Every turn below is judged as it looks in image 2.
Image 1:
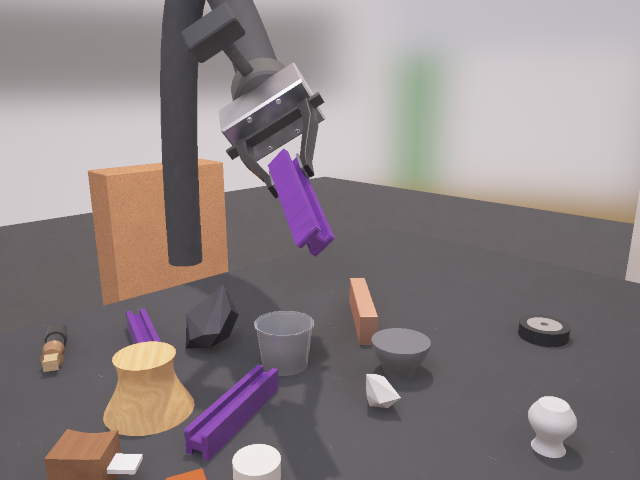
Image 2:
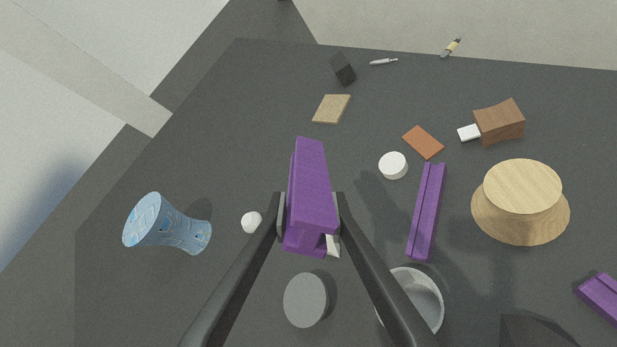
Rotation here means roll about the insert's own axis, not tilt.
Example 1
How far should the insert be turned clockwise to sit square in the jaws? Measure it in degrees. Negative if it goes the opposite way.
-17

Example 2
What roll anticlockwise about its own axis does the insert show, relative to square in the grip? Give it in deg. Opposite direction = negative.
-17

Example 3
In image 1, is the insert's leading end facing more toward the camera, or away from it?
Toward
